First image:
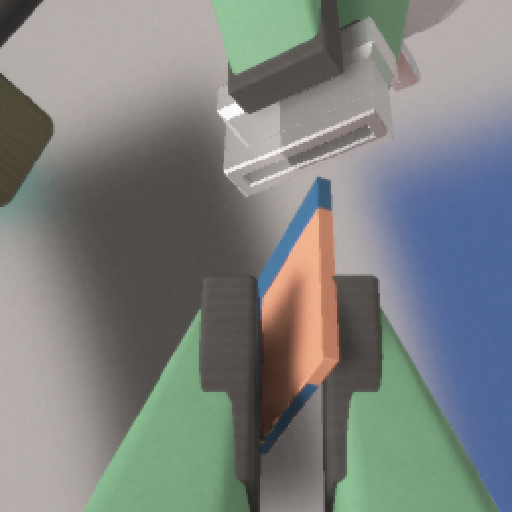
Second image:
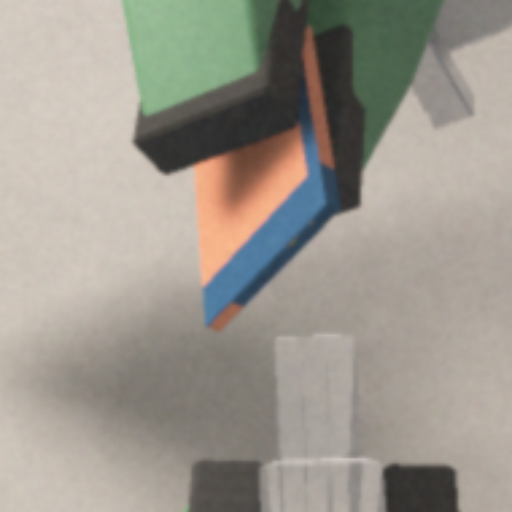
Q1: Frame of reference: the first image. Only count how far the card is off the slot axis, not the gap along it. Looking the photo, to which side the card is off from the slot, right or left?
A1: Left

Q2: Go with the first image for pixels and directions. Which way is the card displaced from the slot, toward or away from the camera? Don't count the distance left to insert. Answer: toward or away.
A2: toward

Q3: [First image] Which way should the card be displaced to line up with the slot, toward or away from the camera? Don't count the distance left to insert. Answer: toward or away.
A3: away

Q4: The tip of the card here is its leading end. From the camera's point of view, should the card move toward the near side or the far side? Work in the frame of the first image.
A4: Toward the far side.

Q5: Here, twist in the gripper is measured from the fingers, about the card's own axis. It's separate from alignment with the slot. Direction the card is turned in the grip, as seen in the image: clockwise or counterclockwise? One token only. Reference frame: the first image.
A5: clockwise

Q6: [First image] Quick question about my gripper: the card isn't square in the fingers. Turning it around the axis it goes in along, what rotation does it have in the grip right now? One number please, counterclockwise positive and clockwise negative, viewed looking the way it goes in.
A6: -23°

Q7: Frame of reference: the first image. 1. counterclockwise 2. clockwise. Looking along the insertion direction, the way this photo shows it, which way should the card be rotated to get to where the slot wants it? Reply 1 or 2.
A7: 2

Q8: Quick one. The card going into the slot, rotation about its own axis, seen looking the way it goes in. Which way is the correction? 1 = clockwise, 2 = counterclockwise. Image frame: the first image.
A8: 1

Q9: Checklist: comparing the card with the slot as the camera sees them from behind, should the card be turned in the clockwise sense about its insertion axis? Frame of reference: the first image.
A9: Yes

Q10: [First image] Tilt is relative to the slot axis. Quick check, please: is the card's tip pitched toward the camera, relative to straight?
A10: No

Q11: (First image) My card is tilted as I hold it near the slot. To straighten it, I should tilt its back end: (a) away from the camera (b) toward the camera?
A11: a
